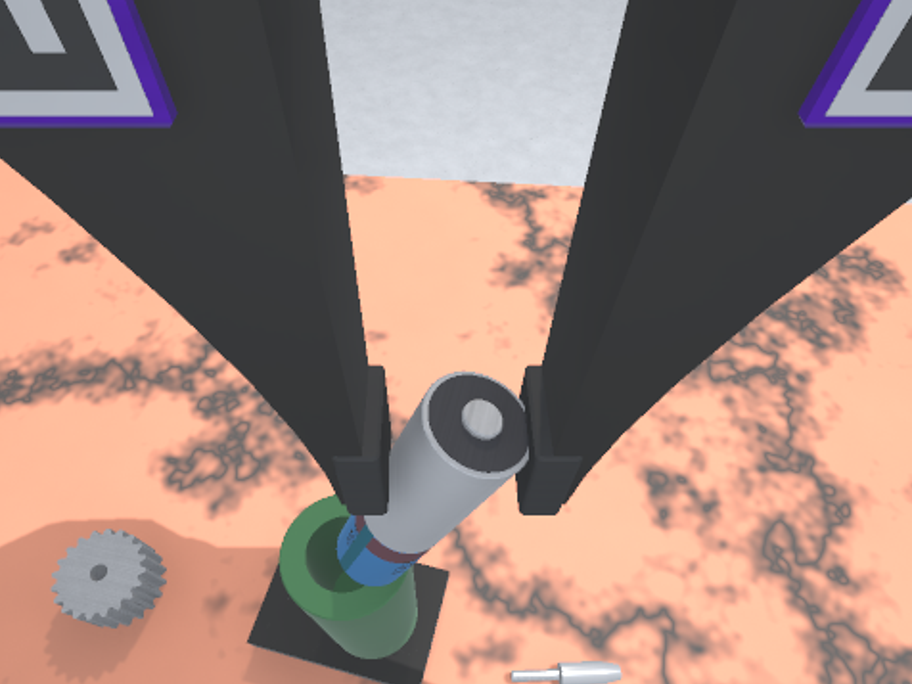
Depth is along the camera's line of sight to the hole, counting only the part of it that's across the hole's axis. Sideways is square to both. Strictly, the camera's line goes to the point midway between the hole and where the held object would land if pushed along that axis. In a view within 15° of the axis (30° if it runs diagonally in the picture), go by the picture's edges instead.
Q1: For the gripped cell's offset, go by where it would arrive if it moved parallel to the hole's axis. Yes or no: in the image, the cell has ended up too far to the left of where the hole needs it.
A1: No
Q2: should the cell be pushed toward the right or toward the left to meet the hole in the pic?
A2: toward the left
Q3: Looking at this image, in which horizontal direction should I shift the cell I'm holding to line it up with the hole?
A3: To the left.
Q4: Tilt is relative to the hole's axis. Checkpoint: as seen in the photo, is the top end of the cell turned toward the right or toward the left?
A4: right
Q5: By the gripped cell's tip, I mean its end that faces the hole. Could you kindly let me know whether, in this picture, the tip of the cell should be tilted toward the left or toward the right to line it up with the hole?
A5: The tip should be tilted toward the right.
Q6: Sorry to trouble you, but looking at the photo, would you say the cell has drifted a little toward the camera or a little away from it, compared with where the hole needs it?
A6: toward
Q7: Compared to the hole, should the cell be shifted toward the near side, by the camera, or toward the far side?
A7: Toward the far side, 3 mm.
